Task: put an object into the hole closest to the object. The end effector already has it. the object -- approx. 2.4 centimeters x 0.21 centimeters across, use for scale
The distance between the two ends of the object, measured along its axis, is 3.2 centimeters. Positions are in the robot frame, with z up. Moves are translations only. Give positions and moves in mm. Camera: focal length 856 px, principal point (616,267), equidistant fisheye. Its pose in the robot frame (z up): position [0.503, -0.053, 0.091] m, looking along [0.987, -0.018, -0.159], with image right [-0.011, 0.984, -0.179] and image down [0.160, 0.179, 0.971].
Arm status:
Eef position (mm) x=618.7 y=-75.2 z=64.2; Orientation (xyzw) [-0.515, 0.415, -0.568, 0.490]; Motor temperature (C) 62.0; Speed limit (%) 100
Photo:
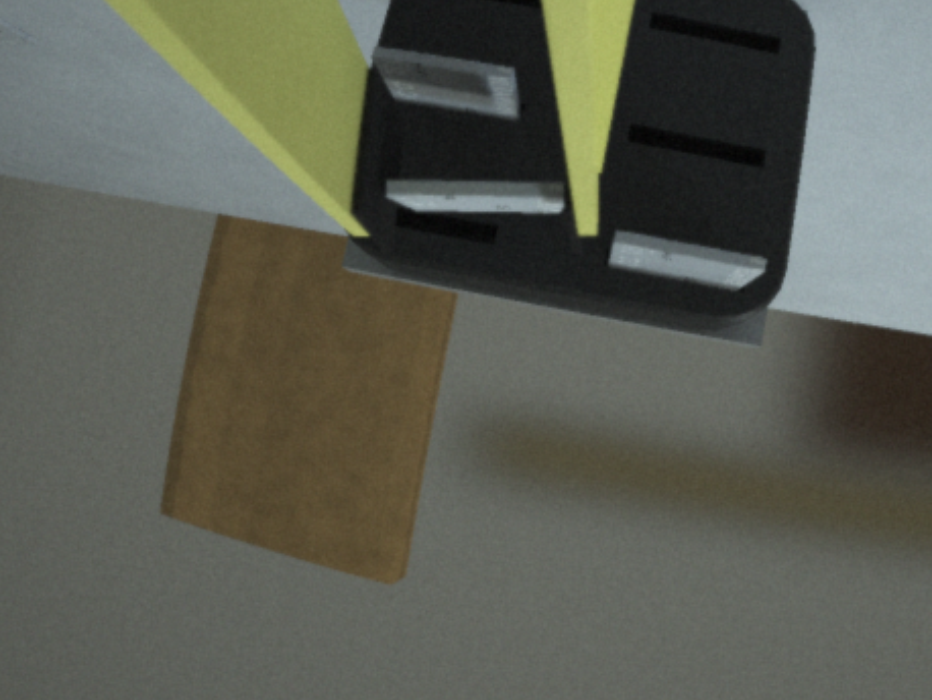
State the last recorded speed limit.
100%
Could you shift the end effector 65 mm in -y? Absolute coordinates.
x=618.7 y=-140.2 z=64.2
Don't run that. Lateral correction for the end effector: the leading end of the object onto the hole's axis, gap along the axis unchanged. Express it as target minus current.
x=-0.5 y=-11.5 z=2.9
